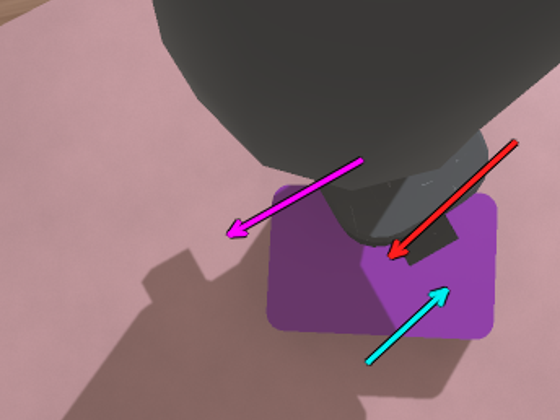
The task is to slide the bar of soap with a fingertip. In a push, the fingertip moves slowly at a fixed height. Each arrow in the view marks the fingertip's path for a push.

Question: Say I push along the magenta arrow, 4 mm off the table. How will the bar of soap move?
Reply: It slides, and turns counterclockwise by about 15° (seen from above).
